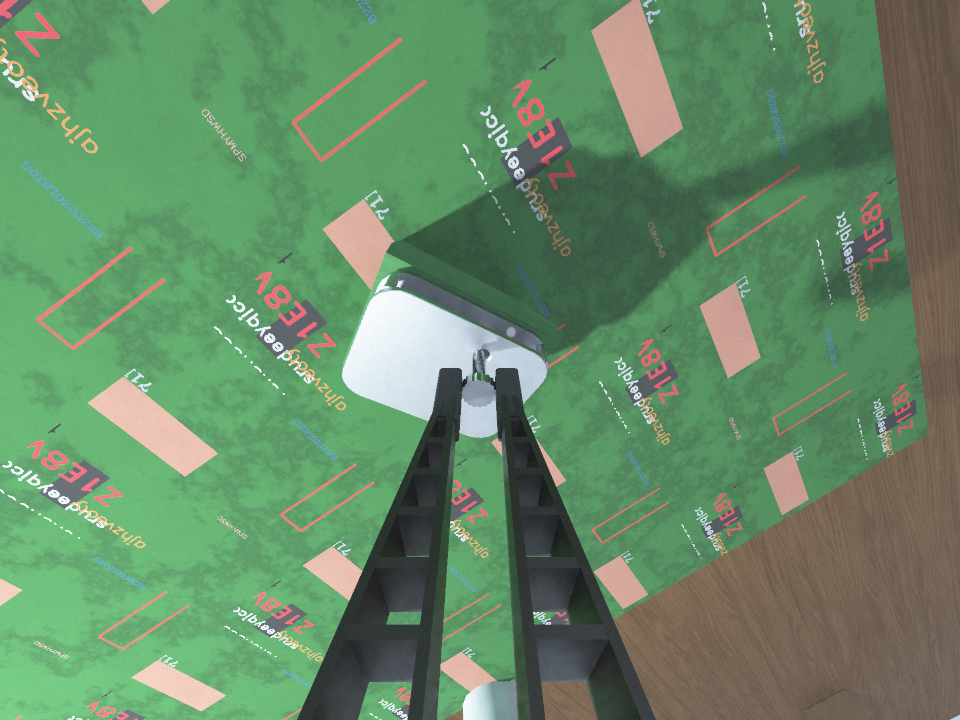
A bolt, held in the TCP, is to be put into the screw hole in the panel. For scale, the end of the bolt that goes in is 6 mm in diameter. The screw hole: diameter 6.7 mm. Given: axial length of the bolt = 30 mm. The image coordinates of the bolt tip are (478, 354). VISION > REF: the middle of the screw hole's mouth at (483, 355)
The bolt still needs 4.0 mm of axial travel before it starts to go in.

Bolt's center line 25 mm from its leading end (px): (478, 386)
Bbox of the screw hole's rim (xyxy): [476, 350, 489, 361]
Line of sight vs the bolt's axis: 33°
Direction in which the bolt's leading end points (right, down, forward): [0.00, -0.56, 0.83]
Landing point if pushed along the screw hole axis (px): (479, 349)
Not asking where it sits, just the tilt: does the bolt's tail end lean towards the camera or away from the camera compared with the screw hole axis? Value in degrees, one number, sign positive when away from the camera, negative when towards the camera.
-5
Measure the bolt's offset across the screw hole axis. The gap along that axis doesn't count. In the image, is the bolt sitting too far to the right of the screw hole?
No
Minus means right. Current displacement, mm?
2.2 mm
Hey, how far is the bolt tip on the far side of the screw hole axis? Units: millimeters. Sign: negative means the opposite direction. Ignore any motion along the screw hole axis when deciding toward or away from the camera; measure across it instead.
-4.0
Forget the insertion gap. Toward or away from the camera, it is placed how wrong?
Too much toward the camera
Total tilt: 5°
